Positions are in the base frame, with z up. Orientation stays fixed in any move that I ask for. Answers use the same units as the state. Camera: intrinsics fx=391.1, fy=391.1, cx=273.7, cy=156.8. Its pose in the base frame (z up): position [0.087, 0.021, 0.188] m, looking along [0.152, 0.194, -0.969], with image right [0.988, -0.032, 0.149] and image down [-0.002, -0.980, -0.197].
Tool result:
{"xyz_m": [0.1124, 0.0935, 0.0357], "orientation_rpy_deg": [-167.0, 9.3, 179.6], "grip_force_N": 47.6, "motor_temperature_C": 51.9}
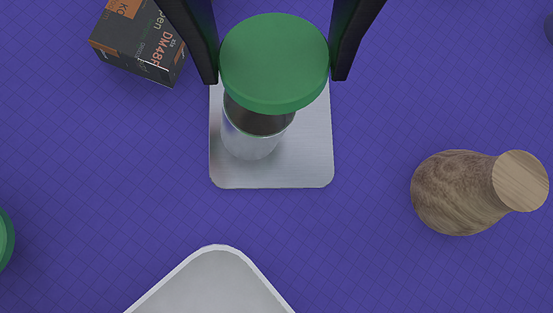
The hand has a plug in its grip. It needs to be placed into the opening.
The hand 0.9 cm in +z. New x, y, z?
[0.1124, 0.0935, 0.0447]
